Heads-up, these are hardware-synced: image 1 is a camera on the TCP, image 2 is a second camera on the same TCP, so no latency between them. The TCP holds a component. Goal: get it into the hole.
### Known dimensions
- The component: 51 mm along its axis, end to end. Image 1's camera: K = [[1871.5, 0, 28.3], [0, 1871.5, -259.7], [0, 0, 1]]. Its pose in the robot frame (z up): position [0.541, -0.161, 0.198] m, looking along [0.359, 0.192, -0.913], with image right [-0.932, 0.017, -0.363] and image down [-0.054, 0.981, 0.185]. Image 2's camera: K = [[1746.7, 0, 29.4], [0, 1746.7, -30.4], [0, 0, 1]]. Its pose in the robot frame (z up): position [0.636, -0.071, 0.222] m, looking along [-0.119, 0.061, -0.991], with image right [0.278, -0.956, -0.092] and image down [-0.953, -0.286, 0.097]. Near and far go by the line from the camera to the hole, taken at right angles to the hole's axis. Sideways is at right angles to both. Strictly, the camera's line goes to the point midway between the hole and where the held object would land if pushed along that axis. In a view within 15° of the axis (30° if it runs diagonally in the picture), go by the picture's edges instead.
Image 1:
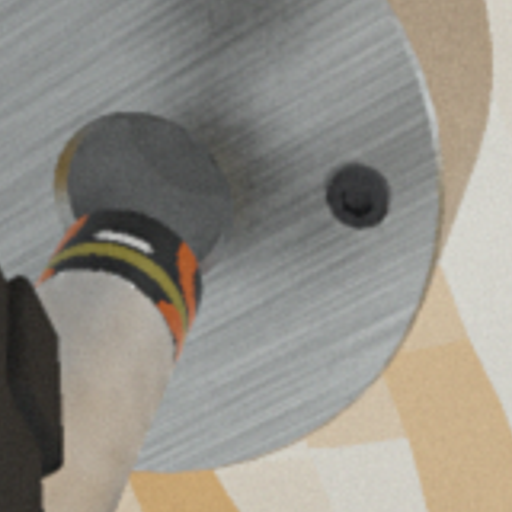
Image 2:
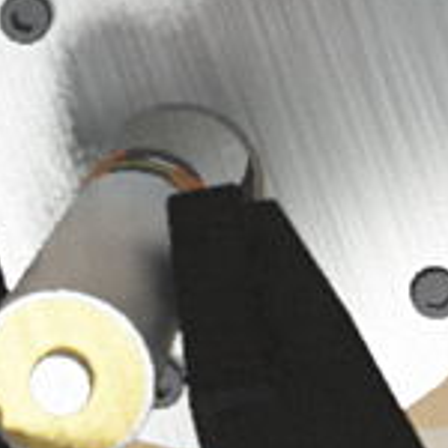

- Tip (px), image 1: (129, 275)
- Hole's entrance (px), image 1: (141, 201)
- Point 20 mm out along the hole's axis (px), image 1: (72, 293)
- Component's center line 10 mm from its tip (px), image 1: (99, 335)
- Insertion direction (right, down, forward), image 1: [0.36, -0.19, 0.91]
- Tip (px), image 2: (145, 213)
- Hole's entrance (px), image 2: (179, 186)
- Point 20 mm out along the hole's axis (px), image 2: (177, 231)
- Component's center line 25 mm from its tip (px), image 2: (110, 284)
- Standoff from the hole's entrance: 9.4 mm
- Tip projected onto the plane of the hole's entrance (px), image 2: (148, 193)
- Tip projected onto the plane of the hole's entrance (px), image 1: (159, 232)

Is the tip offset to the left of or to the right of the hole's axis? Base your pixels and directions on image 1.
Right

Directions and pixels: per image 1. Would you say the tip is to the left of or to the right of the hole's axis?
Right

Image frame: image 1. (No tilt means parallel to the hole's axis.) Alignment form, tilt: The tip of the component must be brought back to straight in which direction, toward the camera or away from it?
The tip must be brought back 2.8° away from the camera.

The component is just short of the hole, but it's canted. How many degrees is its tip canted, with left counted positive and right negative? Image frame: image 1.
+5.3°

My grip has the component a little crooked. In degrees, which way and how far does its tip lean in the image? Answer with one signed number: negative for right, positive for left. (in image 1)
5.3°

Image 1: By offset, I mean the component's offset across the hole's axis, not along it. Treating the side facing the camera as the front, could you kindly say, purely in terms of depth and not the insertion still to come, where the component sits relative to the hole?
Behind it

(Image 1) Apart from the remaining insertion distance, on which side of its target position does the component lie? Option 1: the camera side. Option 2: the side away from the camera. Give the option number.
2

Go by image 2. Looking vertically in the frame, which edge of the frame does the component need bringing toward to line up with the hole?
The top edge

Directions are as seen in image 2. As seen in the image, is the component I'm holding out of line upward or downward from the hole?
downward

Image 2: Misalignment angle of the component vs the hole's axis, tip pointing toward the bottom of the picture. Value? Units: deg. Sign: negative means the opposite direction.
-1.4

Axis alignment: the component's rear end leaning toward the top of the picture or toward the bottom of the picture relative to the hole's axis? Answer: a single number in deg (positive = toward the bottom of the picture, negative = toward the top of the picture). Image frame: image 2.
1.4

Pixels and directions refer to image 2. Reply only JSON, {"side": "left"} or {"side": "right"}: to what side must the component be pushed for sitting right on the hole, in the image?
{"side": "right"}

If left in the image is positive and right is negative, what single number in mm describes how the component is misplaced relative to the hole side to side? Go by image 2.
+3.4 mm
